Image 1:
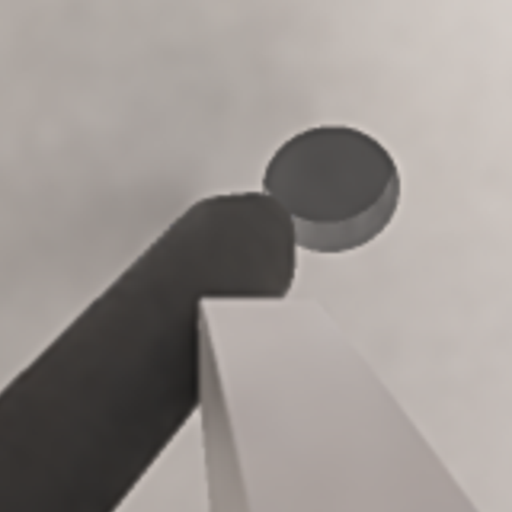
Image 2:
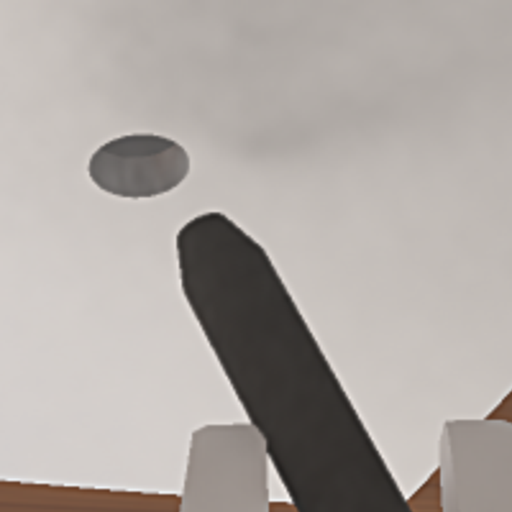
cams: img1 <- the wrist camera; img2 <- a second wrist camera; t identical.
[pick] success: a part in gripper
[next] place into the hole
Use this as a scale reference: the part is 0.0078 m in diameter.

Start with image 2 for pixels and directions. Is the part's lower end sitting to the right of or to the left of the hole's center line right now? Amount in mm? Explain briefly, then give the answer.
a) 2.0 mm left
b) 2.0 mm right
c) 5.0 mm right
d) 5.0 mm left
Tip at (201, 231), hole at (139, 166)
Gap along the axis ≈ 7.2 mm
Pushed straight in, it lands at (195, 165)
Its miss has a component of 56.0 px right
Scale that way ≈ 11.21 px/mm
Offset = 56.0 / 11.21 = 5.0 mm
Answer: c

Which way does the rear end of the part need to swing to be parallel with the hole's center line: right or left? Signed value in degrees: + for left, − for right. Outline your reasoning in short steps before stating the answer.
Tip at (201, 231)
20 mm back along its center line: (304, 420)
If it were straight, that would be at (221, 435)
The difference has a component of 85.1 px right
At about 12.61 px/mm, that's 85.1 / 12.61 = 6.7 mm
Its rear end leans asin(6.7 / 20) = 20° that way, so its tip points left
Answer: 20

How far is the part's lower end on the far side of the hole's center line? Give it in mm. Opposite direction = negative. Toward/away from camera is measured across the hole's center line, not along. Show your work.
Image 2: tip at (201, 231), hole at (139, 166)
Image 1: tip at (257, 229), hole at (331, 190)
Let g be the gap along the axis, d the offset away from image 2's camera, and s the offset to the right in image 2
s ≈ 5.0 mm
In image 2 it looks 5.9 mm out along the axis: 0.78 g + 0.62 d - 0.02 s = 5.9
In image 1 it looks 1.7 mm out along the axis: 0.41 g - 0.9 d - 0.16 s = 1.7
Solving: g = 7.3 mm, d = 0.5 mm
Answer: 0.5

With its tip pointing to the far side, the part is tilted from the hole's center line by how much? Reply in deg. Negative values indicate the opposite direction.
-3
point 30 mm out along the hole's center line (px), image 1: (365, 429)
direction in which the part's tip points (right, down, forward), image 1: [0.37, -0.34, 0.86]
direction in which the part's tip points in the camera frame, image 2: [-0.40, -0.73, 0.55]
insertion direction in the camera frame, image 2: [-0.06, -0.78, 0.62]
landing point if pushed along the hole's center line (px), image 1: (254, 182)

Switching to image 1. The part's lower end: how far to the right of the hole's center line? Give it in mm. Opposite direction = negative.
-4.9
